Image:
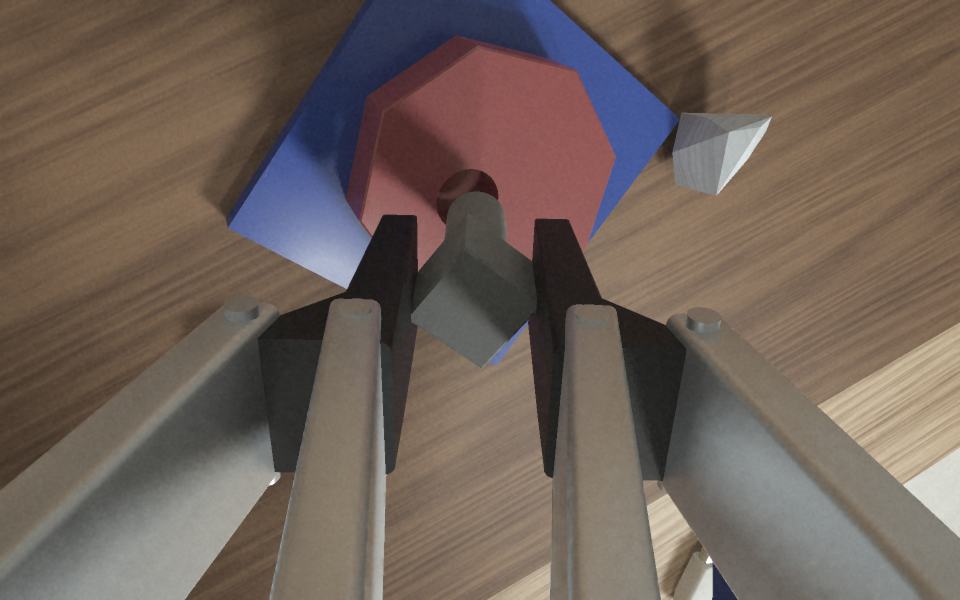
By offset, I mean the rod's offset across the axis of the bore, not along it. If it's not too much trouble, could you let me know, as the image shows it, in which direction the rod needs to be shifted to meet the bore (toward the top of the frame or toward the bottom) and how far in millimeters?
Toward the top of the frame, 2.4 mm

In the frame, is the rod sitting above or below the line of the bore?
Below

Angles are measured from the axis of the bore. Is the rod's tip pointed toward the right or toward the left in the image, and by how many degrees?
Toward the right, 20.9°

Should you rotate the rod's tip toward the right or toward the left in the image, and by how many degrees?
Toward the left, 20.9°
